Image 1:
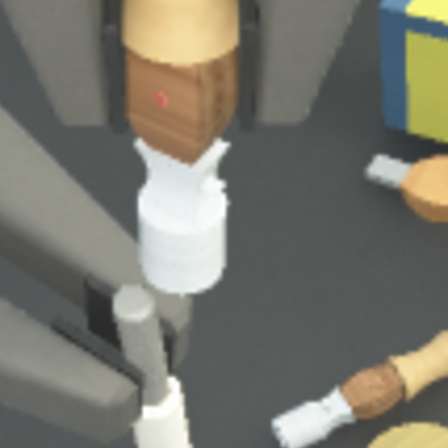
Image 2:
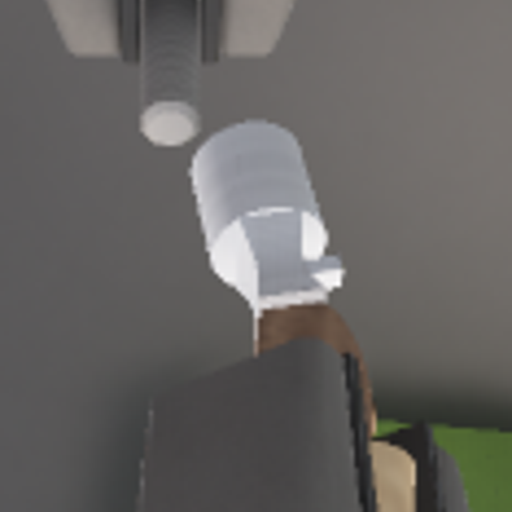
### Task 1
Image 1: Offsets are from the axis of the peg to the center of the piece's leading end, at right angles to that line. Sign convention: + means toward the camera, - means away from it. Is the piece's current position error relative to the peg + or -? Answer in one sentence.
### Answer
The error is -.
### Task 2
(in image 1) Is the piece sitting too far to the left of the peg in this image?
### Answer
No
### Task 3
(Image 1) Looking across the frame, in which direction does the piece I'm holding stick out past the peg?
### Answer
To the right.
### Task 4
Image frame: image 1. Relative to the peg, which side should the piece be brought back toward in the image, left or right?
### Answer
Left
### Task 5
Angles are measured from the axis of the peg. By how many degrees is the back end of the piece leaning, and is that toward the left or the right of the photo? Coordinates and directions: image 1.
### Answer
5°, toward the right.
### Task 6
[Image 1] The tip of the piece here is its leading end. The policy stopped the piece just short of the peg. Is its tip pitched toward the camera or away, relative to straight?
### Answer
Its tip is pitched toward the camera.
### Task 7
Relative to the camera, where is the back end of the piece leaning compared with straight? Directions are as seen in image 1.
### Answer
Away from the camera
